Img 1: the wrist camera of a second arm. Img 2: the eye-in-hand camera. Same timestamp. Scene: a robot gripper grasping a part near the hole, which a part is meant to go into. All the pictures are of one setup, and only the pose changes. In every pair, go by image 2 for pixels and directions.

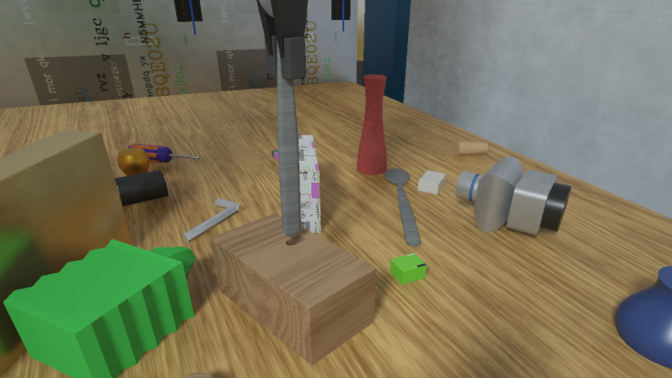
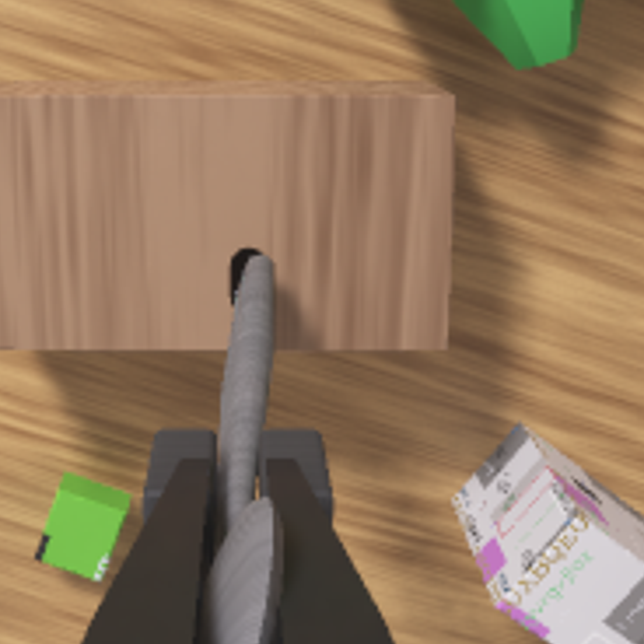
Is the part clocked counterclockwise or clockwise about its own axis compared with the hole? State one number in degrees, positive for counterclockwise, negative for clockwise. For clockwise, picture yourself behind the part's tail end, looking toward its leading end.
-18

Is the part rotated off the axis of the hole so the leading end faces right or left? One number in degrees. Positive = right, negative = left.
2

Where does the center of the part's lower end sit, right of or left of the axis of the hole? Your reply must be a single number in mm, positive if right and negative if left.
1.4

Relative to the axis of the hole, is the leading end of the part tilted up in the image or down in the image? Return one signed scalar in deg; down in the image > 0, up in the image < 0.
0

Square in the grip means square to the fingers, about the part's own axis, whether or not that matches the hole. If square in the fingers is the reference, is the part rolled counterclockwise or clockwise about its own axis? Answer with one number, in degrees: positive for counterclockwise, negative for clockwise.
-18
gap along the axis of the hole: 4.5 mm

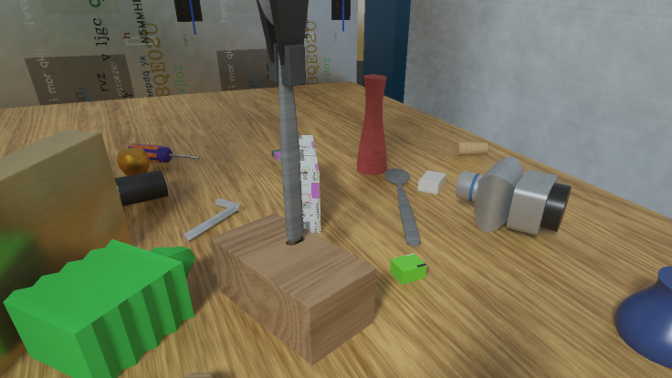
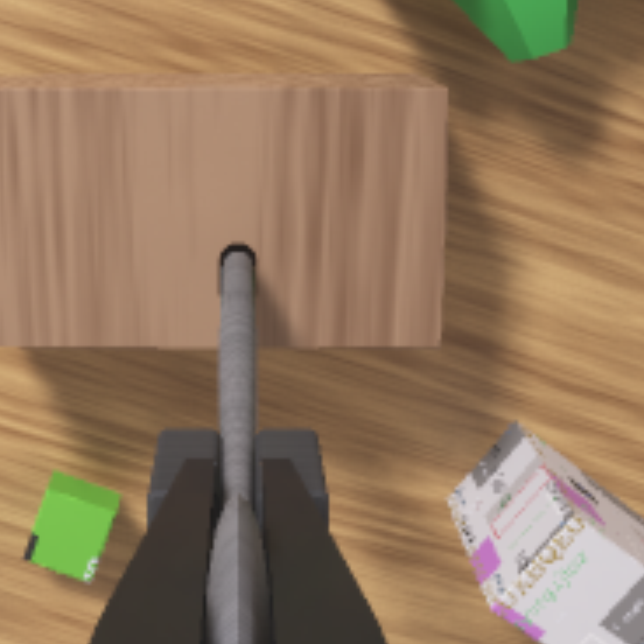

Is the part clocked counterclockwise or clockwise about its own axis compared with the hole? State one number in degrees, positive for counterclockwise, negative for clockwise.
0

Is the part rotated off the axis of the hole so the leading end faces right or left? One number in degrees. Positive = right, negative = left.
0

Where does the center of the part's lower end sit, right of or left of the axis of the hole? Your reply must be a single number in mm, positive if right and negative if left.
0.0

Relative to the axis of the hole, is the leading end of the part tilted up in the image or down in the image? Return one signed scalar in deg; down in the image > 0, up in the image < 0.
0

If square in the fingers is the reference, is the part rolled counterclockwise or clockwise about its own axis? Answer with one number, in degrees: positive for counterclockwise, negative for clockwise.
0
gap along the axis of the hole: 0.5 mm

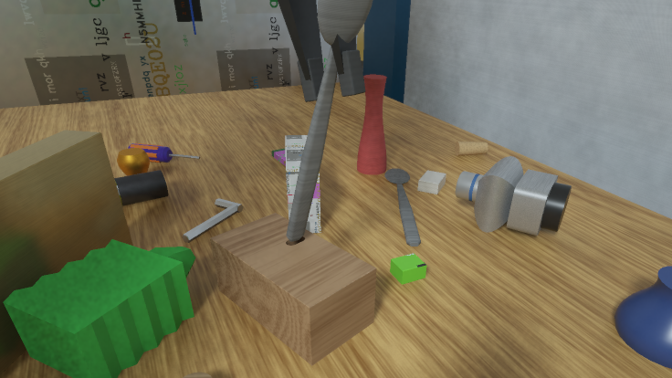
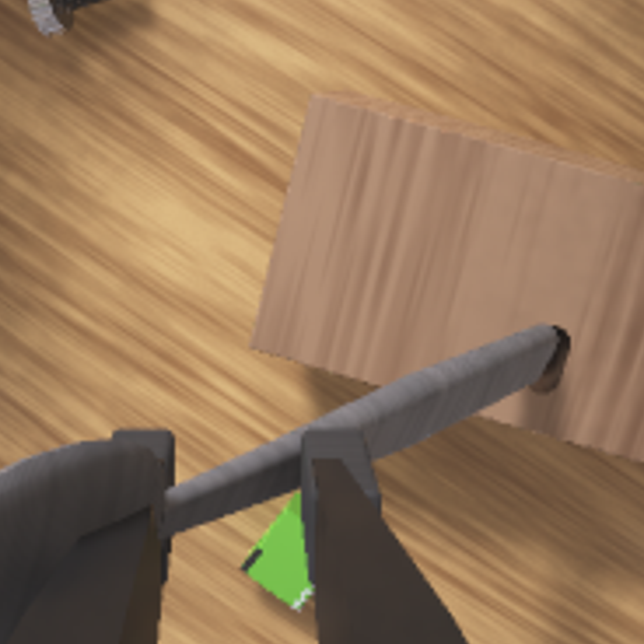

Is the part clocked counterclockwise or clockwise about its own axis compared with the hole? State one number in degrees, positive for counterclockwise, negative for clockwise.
-10

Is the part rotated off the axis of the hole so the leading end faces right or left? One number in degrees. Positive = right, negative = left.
18

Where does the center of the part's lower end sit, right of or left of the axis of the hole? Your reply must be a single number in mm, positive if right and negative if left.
-1.0

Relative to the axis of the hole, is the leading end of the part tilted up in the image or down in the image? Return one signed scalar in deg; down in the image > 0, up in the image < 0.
4

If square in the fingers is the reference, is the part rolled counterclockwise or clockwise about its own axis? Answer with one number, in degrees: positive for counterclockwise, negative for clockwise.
-26
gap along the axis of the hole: 2.8 mm

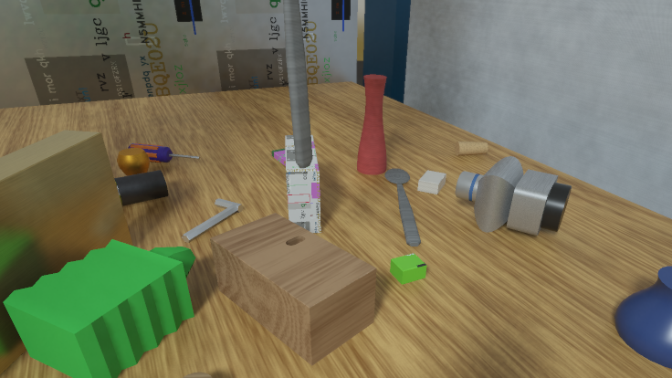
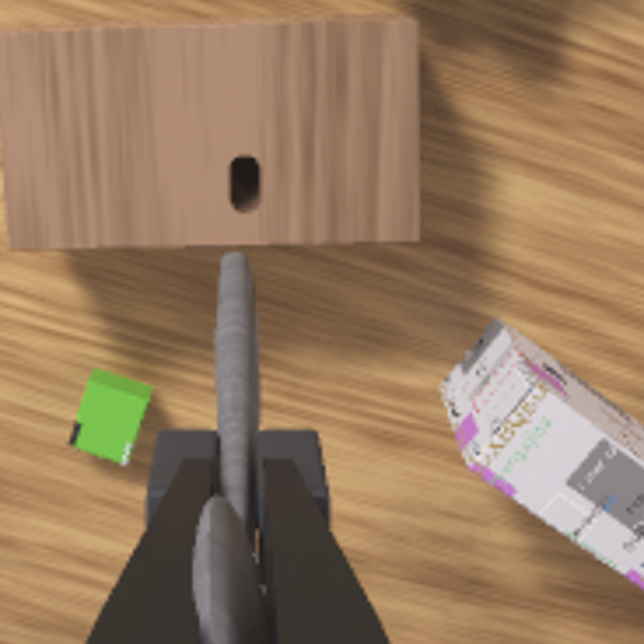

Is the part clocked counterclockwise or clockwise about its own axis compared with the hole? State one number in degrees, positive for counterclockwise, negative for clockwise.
8

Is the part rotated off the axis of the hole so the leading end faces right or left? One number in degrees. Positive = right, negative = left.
-2

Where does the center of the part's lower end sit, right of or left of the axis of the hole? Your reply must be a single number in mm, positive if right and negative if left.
-0.1

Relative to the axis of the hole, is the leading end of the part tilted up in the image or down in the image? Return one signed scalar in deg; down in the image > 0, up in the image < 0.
1

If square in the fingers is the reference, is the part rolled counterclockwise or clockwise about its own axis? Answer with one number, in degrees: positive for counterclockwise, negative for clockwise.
9
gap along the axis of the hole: 48.3 mm

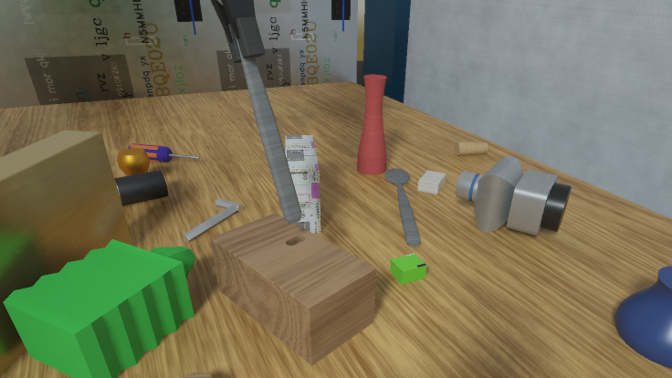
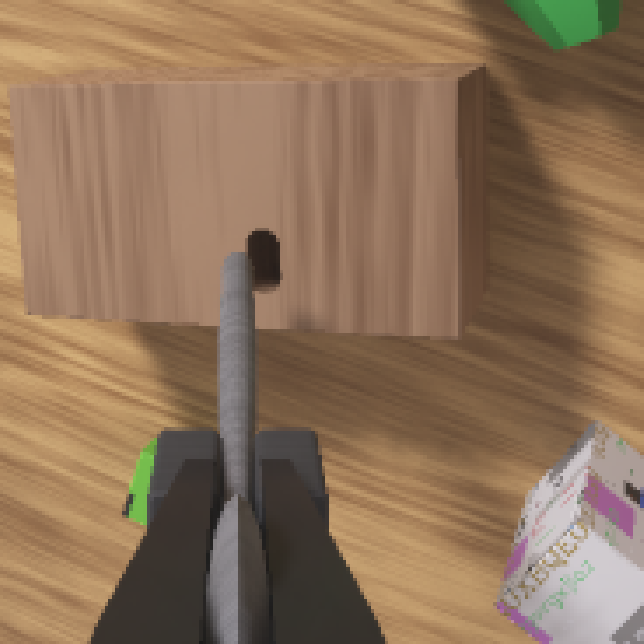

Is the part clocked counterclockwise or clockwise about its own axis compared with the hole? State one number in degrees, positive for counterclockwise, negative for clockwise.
-2

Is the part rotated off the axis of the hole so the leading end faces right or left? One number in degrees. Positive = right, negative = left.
-19

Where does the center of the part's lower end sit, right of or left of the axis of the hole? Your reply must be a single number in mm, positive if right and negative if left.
-0.6

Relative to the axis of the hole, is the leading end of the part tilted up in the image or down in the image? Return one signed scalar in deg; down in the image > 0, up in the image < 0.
2

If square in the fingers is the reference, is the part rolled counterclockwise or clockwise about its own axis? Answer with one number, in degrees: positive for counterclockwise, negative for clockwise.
0
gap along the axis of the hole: 14.1 mm

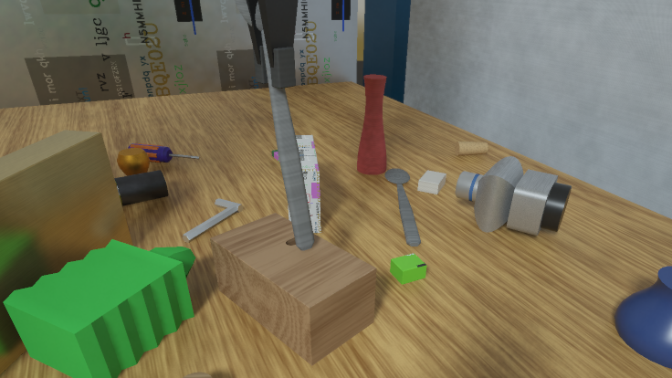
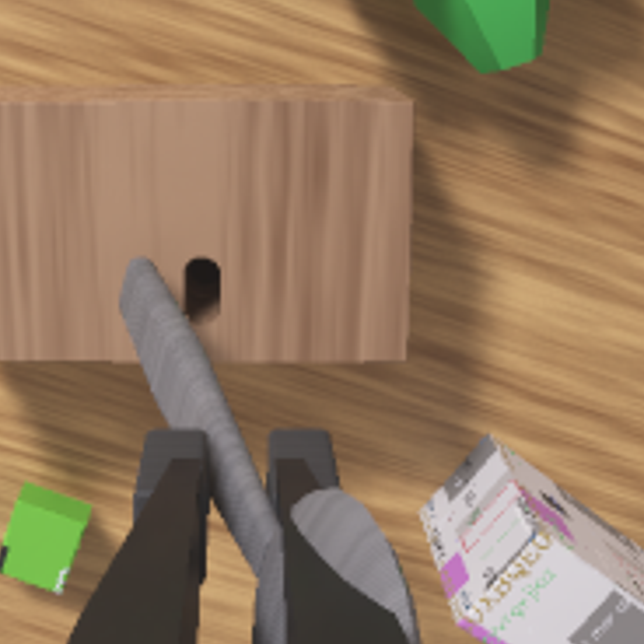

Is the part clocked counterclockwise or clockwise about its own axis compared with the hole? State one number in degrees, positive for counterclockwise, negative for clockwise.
-14

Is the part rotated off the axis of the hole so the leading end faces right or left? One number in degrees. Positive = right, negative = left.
-11

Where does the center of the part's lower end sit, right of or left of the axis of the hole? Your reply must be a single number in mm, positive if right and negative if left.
-13.1

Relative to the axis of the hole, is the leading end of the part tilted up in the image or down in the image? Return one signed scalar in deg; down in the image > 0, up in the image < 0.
0

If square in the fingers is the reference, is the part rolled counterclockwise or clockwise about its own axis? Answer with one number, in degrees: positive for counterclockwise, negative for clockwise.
-14
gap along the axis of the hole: 0.6 mm
